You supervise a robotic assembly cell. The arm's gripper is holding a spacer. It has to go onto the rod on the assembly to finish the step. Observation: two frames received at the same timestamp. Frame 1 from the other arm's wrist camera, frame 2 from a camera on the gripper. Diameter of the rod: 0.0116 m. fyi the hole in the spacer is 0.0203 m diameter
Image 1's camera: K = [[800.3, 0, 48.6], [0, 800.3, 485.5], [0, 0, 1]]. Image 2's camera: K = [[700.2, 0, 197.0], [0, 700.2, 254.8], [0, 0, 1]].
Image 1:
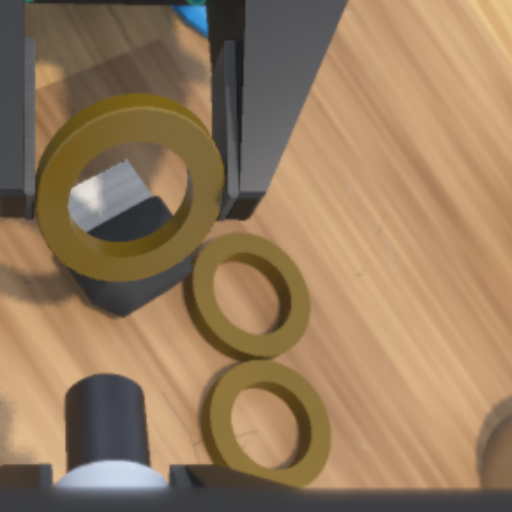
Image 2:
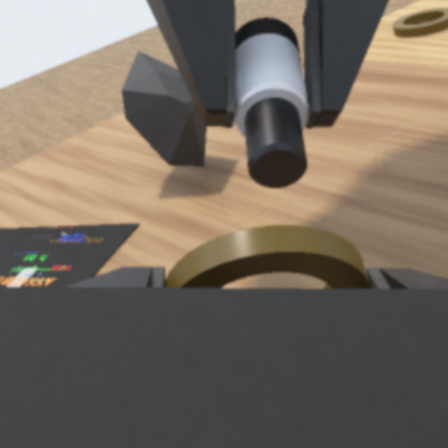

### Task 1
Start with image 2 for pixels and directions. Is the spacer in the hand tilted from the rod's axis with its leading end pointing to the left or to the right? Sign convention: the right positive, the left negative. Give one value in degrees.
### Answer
-4
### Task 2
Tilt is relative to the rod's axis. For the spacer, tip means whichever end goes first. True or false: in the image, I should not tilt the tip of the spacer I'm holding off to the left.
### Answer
True
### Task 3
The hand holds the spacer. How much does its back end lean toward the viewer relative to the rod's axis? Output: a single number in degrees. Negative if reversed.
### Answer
-9
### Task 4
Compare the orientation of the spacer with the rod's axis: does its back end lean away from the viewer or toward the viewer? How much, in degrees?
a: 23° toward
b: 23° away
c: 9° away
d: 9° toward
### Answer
c
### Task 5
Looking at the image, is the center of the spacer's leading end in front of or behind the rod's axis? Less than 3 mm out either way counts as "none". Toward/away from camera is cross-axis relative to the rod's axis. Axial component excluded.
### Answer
In front
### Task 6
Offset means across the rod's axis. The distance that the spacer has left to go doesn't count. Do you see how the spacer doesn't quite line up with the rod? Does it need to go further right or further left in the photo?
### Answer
It needs to go further right.
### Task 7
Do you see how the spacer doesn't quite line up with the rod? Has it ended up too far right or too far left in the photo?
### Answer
It's ended up too far left.
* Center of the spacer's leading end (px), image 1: [130, 203]
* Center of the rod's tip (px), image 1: [103, 394]
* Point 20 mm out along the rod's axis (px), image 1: [97, 295]
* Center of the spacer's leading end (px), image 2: [263, 283]
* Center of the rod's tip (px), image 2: [277, 169]
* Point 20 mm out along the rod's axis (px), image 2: [286, 245]
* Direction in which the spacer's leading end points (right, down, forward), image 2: [-0.08, -0.83, 0.56]
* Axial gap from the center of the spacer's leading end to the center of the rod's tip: 34.0 mm
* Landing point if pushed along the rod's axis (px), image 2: [251, 142]
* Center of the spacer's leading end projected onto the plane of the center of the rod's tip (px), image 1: [147, 365]
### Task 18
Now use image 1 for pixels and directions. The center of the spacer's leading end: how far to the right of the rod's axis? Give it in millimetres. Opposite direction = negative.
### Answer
+6.4
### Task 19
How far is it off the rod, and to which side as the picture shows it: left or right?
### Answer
6.4 mm to the right
